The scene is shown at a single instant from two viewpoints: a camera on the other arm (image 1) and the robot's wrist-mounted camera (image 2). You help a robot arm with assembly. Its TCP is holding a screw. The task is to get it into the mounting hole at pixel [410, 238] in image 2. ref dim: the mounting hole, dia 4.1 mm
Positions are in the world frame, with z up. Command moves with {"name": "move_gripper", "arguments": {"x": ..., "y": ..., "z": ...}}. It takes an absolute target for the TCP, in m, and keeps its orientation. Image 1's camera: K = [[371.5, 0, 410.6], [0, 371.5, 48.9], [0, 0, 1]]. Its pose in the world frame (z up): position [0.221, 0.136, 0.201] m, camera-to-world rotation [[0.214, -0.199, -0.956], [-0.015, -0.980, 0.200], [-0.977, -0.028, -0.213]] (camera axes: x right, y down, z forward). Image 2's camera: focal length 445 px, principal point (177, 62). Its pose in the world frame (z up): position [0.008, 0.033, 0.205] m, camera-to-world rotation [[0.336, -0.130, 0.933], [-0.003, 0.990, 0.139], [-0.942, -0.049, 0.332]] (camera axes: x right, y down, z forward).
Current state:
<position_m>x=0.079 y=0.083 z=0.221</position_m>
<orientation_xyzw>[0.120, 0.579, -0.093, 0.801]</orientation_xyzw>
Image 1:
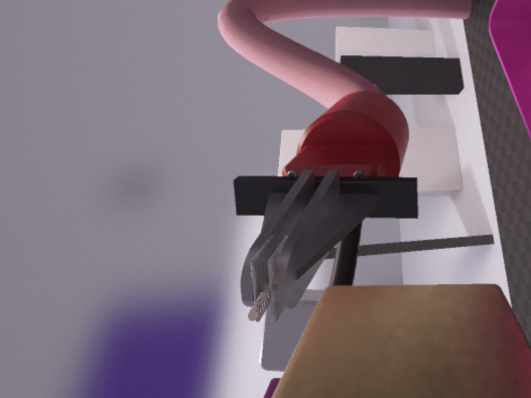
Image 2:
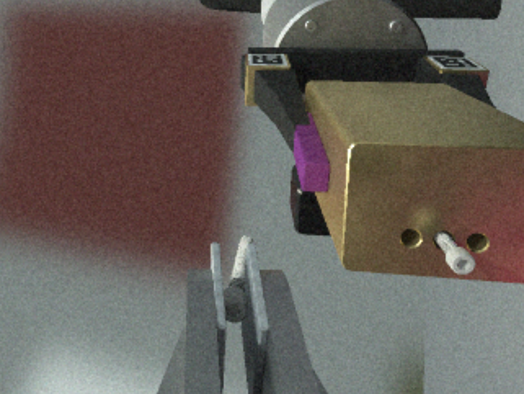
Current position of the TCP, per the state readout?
x=0.079 y=0.083 z=0.221
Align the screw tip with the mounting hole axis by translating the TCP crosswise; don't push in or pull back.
{"name": "move_gripper", "arguments": {"x": 0.087, "y": 0.085, "z": 0.186}}
